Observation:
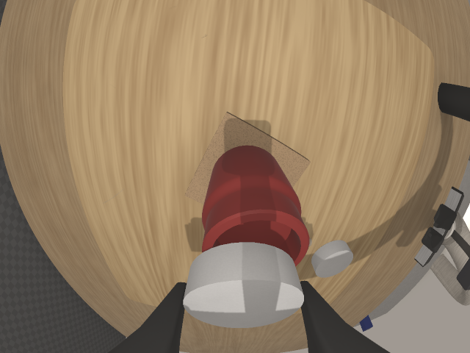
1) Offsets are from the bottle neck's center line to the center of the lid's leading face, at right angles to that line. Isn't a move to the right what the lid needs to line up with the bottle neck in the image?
Yes

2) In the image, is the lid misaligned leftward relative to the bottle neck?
Yes

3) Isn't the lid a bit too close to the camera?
No
